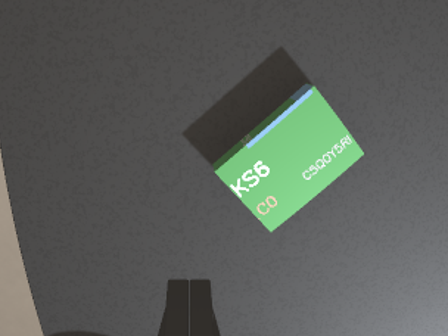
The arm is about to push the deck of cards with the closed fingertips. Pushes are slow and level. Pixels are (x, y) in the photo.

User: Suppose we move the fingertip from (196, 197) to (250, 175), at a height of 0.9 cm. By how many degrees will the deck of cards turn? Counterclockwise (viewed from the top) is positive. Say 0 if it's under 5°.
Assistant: 0
